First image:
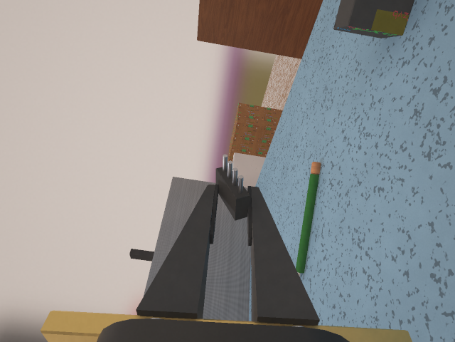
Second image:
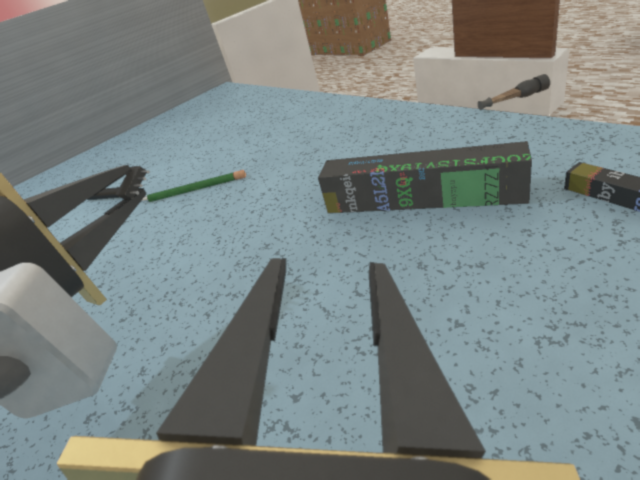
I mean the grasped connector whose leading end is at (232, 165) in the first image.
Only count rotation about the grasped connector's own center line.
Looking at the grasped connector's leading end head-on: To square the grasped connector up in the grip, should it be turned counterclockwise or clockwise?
Clockwise

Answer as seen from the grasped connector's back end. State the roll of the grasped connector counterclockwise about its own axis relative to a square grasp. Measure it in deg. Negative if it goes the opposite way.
-26

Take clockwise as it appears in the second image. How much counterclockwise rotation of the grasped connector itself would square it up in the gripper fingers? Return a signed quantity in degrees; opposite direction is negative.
-26
